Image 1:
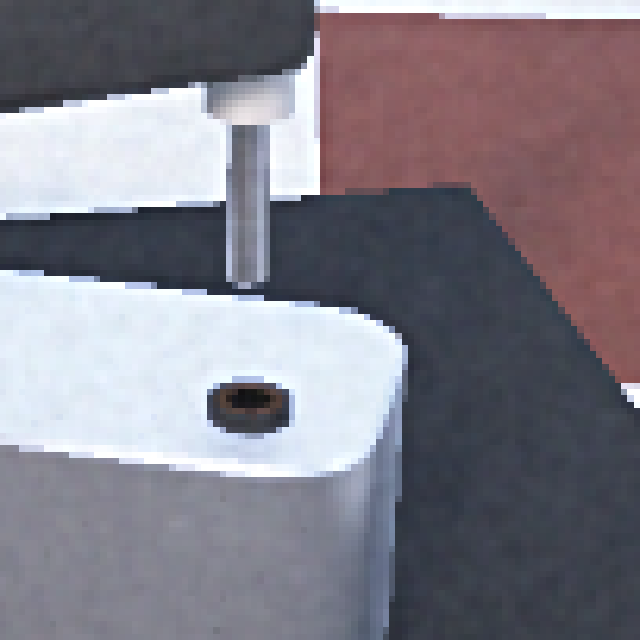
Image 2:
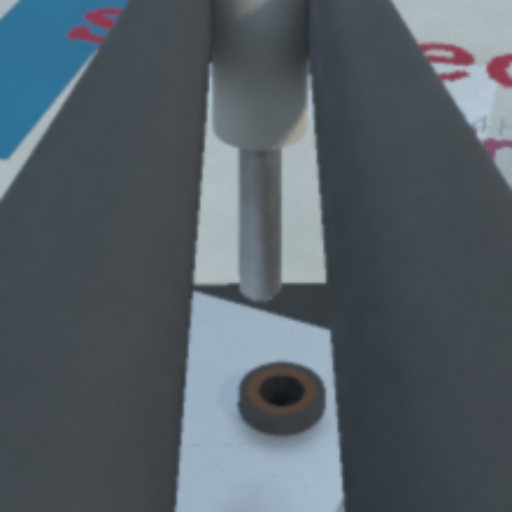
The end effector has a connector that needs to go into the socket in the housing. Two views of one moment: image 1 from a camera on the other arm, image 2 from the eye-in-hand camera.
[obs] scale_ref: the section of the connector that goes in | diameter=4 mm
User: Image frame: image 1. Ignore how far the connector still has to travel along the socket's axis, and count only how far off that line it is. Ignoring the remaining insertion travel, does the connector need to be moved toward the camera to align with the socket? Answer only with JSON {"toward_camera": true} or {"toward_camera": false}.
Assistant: {"toward_camera": true}
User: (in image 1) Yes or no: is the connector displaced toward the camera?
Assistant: No
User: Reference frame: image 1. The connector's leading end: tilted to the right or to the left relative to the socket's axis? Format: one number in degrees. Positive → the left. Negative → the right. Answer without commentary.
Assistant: 0
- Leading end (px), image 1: (245, 281)
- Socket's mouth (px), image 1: (249, 399)
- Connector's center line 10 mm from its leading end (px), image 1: (247, 186)
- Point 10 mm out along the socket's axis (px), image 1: (252, 308)
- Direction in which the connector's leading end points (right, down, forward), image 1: [-0.03, 0.84, 0.55]
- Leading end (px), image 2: (260, 291)
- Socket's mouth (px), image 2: (281, 390)
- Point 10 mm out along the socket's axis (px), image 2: (282, 306)
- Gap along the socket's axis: 12.0 mm
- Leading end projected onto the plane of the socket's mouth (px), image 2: (260, 392)
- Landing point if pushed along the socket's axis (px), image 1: (242, 390)
